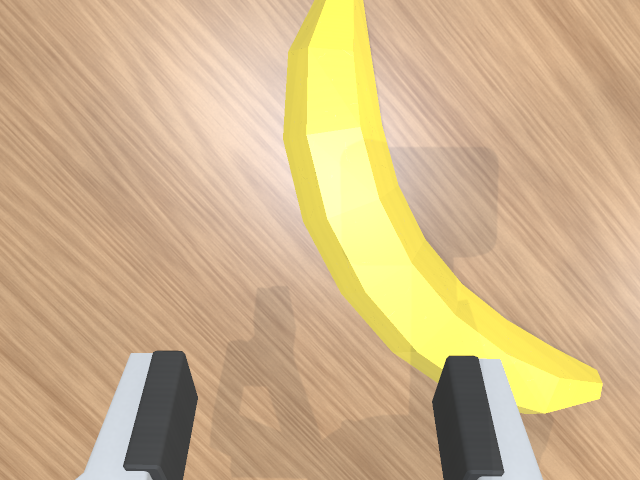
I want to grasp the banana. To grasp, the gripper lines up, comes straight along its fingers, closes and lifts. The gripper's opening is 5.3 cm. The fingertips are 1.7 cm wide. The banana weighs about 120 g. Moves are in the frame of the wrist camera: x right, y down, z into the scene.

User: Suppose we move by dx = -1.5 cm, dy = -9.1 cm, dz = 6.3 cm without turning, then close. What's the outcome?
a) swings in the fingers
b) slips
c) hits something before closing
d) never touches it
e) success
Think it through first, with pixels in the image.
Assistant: Open fingertips: (191, 52) and (351, 55)
Their height above the table: 1.6 cm
Way in: a finger hits the banana at (354, 118).
Answer: c

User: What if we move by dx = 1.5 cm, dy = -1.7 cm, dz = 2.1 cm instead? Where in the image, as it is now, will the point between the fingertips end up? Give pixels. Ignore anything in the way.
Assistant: (375, 289)

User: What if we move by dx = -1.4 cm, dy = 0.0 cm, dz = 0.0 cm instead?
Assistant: (252, 377)
